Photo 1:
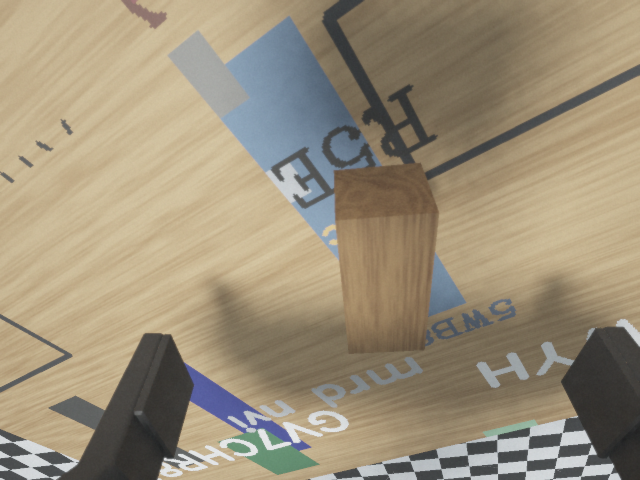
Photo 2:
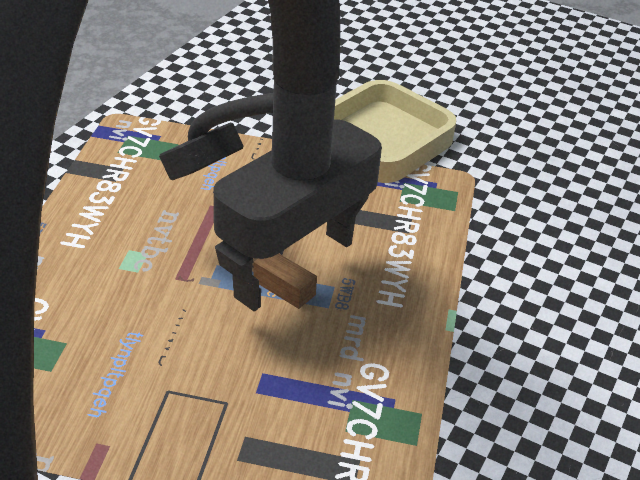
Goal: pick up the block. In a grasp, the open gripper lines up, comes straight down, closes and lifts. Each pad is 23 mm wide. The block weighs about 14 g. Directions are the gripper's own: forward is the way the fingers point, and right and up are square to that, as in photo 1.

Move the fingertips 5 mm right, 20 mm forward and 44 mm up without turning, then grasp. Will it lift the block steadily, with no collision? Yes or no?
Yes

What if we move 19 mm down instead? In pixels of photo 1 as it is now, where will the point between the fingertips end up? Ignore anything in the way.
[372, 396]

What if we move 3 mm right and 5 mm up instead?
[389, 346]
